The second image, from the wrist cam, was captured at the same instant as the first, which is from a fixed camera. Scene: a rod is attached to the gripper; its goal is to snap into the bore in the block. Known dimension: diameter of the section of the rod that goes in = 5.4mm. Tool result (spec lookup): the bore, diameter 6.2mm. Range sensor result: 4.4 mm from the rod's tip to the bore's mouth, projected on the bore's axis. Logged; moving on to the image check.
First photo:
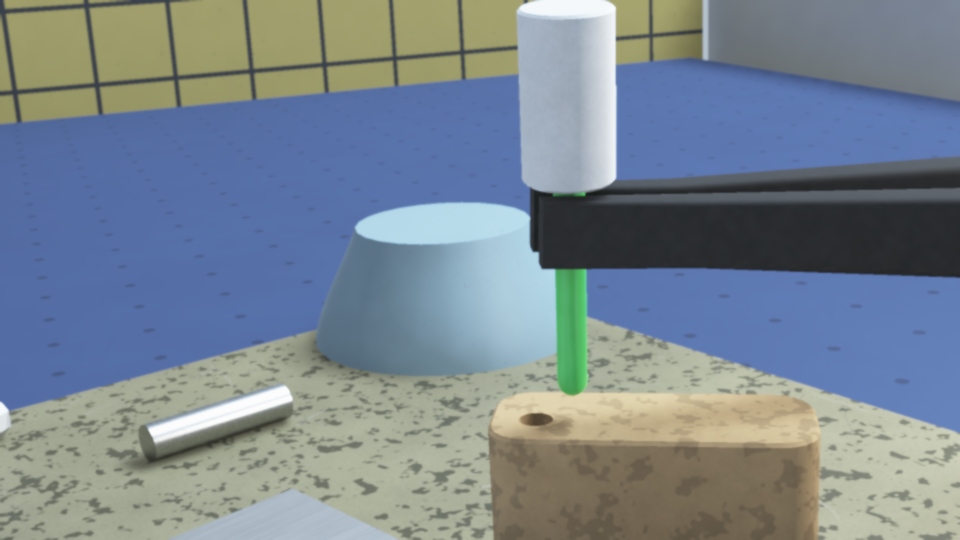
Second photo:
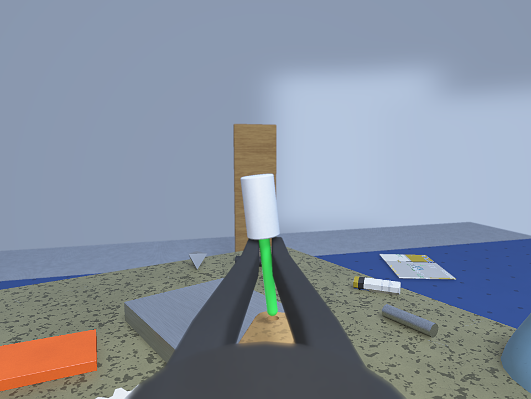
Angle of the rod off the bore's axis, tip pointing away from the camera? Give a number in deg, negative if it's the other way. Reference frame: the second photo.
0

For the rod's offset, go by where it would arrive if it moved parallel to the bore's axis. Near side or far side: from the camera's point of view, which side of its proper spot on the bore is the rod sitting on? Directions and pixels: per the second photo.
Near side

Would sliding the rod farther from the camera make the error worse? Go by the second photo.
No
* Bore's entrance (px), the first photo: (535, 419)
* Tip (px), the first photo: (572, 393)
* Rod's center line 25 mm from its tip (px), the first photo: (570, 264)
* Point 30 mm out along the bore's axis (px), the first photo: (529, 258)
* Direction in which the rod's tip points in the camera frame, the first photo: [0.04, 0.93, 0.37]
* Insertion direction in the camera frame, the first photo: [0.05, 0.96, 0.27]
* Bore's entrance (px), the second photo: (273, 318)
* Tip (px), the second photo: (272, 315)
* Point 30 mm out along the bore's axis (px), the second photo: (273, 261)
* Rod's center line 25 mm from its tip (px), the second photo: (267, 266)
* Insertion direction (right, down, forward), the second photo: [0.00, 0.99, 0.12]
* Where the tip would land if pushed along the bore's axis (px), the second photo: (272, 324)
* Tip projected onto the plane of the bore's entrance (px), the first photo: (573, 416)

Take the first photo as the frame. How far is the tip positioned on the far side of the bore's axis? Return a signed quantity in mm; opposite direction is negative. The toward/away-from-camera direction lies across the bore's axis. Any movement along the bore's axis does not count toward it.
1

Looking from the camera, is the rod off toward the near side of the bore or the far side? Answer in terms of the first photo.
Far side

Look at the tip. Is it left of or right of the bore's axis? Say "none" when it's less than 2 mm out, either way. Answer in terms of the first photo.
Right

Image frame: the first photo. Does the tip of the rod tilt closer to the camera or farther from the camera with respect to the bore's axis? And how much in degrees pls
6° farther
